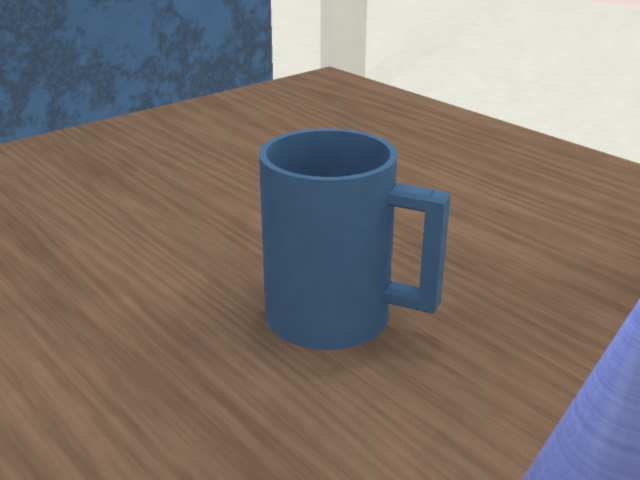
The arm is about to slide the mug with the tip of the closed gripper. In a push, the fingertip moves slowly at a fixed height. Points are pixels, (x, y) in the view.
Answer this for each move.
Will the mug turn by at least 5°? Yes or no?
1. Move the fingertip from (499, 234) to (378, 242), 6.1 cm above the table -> Yes
